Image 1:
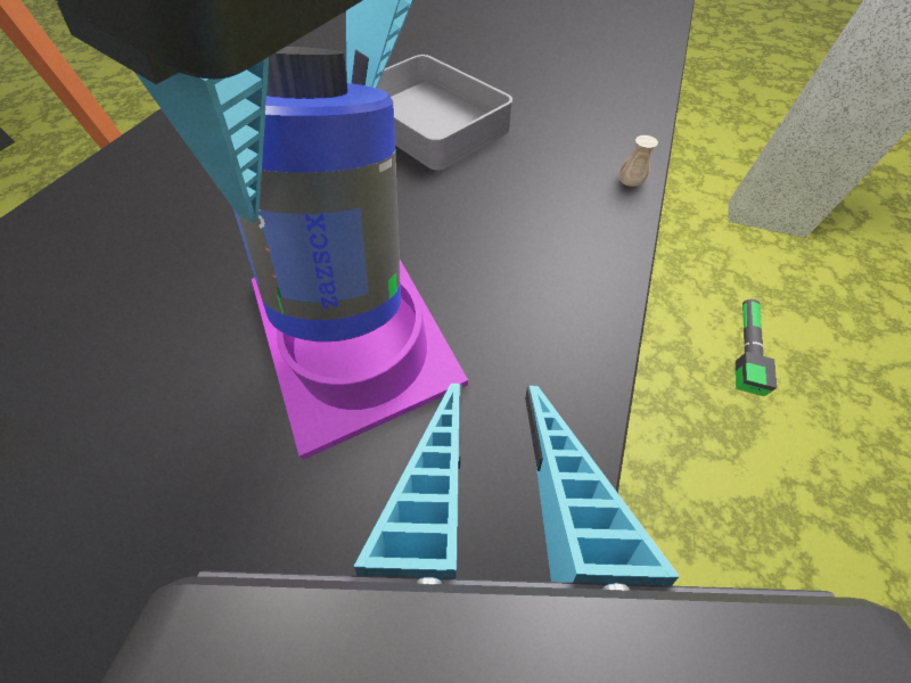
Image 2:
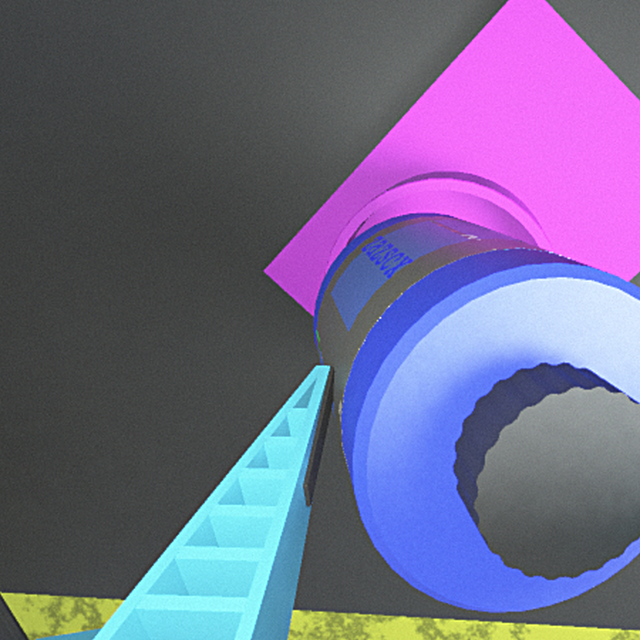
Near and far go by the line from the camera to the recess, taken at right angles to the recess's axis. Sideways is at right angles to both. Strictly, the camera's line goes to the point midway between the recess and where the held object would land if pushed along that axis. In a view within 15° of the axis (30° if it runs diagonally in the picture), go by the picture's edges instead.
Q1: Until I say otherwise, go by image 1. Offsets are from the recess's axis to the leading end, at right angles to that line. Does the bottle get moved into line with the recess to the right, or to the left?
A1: right

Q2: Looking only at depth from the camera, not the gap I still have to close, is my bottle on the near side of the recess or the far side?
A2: It's on the near side.

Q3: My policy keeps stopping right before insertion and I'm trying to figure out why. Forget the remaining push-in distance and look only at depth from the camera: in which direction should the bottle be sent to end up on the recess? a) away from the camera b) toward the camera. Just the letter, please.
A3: a

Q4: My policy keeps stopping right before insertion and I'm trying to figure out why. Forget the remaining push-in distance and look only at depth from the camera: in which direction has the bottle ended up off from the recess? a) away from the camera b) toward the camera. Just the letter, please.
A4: b

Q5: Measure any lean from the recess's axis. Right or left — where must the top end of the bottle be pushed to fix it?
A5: It must be pushed to the left.

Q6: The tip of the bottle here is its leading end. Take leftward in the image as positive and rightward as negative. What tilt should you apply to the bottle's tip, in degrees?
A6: -12°

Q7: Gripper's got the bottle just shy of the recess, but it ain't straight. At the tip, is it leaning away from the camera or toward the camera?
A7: Toward
